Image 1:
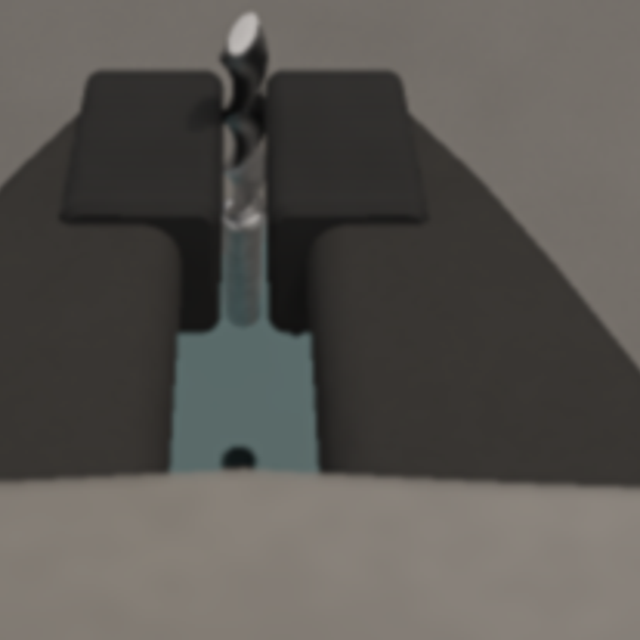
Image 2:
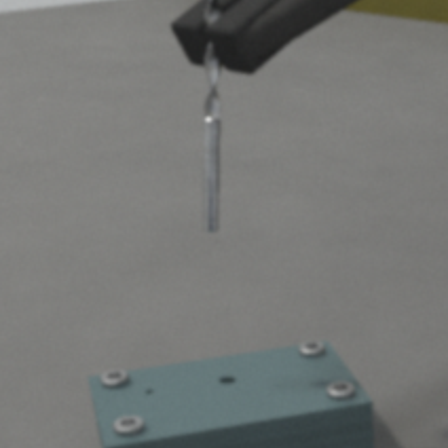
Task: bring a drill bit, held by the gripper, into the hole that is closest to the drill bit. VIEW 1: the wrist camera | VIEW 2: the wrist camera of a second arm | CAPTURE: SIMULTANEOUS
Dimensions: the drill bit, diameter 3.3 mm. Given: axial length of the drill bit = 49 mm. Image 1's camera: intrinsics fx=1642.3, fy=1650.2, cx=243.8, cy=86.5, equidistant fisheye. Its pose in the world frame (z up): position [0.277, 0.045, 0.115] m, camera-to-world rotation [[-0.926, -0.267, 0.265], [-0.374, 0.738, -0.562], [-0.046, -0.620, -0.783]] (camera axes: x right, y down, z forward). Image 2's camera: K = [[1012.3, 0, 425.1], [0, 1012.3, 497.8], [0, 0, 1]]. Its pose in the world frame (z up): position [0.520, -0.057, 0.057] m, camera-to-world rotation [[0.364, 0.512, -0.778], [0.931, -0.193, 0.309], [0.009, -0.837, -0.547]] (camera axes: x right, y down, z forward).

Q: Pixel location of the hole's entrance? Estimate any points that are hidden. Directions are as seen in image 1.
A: (238, 461)

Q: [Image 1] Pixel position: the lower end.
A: (243, 311)

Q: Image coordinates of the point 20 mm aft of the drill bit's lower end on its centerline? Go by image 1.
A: (243, 221)

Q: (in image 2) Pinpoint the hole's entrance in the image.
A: (227, 379)

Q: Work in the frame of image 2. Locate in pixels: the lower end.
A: (210, 230)

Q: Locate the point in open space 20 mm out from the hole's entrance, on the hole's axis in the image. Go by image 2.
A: (218, 295)

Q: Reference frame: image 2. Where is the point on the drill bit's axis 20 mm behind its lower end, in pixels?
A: (212, 129)

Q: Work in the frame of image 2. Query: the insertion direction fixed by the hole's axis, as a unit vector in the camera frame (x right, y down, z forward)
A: [-0.01, 0.84, 0.55]

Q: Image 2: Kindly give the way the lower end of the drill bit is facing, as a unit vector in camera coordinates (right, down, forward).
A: [-0.10, 0.91, 0.41]

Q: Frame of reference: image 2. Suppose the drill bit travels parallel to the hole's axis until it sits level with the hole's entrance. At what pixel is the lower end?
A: (226, 375)

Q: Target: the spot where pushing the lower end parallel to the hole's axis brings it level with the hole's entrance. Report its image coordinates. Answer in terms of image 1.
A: (257, 469)

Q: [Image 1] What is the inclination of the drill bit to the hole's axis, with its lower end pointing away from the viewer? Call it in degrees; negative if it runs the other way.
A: +10

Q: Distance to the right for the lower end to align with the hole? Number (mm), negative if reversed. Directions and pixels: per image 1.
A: -2.0

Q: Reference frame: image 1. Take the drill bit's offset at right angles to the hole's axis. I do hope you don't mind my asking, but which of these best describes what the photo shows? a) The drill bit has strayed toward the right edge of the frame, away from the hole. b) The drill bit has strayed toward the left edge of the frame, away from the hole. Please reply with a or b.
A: a

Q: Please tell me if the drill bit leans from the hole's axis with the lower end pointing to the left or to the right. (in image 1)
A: left

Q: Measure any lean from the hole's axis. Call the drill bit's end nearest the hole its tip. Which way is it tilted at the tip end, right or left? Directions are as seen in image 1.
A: left

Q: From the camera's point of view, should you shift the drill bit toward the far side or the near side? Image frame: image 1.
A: The far side

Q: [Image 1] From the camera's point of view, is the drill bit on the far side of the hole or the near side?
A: The near side

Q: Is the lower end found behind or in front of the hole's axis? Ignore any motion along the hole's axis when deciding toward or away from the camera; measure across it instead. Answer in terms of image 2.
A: behind

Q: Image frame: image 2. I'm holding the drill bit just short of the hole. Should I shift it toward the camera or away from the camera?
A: I should shift it toward the camera.
